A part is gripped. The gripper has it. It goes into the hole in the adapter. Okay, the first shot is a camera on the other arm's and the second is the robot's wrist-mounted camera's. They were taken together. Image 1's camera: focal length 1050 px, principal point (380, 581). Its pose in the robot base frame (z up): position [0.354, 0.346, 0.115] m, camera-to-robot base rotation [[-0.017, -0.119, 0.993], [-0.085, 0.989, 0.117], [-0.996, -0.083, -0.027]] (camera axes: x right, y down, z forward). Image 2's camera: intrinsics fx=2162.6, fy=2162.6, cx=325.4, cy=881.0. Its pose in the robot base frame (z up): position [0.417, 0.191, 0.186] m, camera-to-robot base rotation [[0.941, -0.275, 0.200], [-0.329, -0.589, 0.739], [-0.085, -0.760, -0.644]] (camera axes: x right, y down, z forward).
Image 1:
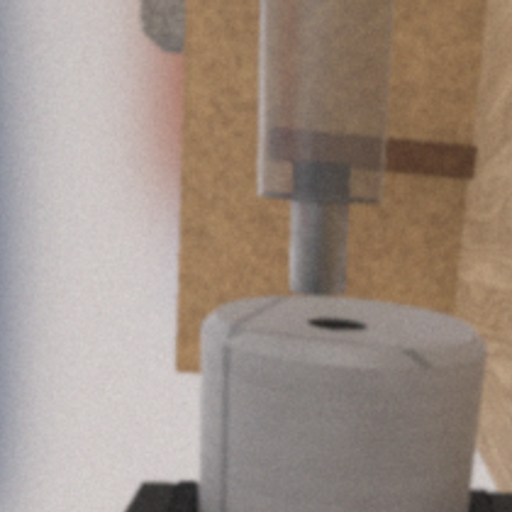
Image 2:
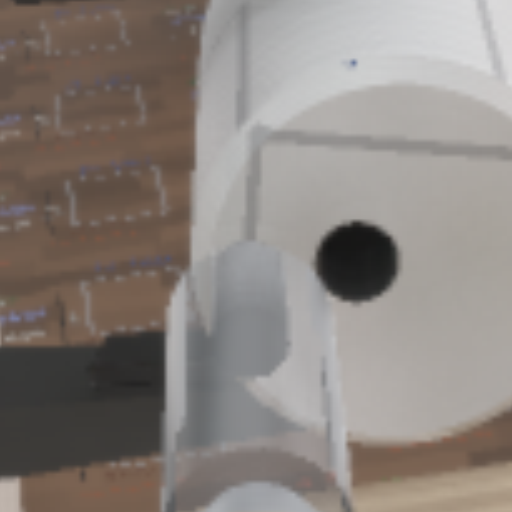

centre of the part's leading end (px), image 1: (317, 291)
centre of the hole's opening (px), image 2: (357, 262)
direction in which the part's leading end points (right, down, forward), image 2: [-0.04, -0.62, 0.78]
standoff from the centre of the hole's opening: 4.3 mm
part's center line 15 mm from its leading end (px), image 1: (323, 116)
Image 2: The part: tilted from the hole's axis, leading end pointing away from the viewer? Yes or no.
yes
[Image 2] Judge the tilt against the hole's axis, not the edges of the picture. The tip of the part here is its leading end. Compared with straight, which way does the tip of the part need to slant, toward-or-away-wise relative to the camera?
Toward the camera
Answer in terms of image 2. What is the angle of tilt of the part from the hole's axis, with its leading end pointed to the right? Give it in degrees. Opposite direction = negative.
-1
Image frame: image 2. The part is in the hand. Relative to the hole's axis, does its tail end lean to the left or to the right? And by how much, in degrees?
1° right
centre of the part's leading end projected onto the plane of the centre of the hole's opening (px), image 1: (314, 338)
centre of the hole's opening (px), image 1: (337, 324)
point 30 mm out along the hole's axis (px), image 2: (376, 467)
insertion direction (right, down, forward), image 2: [-0.03, -0.64, 0.77]
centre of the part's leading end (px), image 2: (248, 274)
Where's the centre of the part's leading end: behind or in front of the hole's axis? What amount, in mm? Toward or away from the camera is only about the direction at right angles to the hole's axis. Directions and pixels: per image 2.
1.5 mm in front
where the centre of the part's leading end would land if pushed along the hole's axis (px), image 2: (248, 249)
